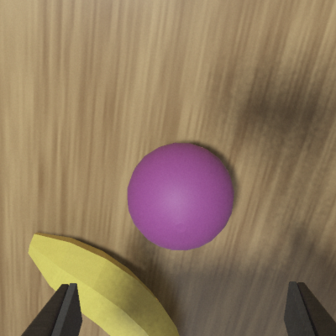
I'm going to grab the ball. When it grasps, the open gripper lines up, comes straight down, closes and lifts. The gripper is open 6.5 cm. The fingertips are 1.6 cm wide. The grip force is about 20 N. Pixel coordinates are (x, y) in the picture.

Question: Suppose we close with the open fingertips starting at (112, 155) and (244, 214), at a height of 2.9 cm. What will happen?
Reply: It's held firmly, and lifts cleanly.
